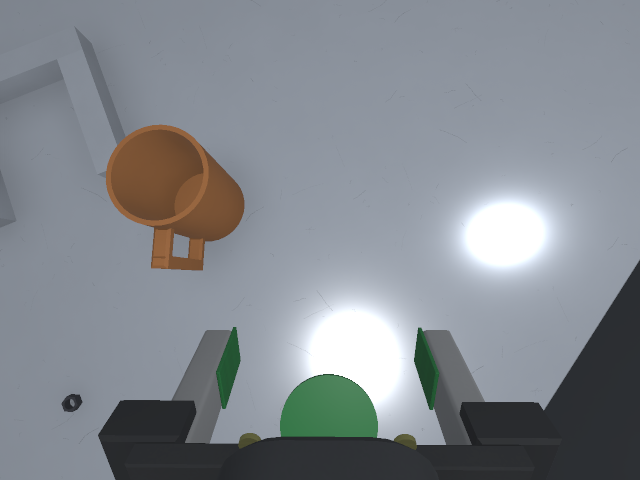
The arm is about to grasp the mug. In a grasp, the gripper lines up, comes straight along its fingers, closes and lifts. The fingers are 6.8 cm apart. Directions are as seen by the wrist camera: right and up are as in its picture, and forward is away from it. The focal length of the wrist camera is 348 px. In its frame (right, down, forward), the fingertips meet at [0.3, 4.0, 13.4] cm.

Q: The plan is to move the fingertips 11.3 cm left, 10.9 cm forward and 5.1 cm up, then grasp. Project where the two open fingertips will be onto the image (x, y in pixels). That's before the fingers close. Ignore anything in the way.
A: [113, 224] and [210, 224]

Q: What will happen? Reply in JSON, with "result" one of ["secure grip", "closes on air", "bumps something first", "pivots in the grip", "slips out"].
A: {"result": "secure grip"}

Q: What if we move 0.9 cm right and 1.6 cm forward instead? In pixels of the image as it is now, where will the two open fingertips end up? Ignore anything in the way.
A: [268, 332] and [426, 333]

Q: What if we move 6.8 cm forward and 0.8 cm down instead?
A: [266, 323] and [383, 323]

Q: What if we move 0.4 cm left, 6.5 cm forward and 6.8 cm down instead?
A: [258, 428] and [376, 429]

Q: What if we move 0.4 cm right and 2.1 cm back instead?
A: [237, 363] and [447, 364]

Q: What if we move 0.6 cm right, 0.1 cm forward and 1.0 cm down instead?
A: [254, 369] and [430, 370]

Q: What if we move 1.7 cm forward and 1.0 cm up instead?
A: [247, 309] and [404, 309]

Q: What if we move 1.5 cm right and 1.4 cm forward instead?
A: [280, 334] and [441, 334]

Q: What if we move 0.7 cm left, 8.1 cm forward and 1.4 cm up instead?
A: [257, 282] and [367, 282]
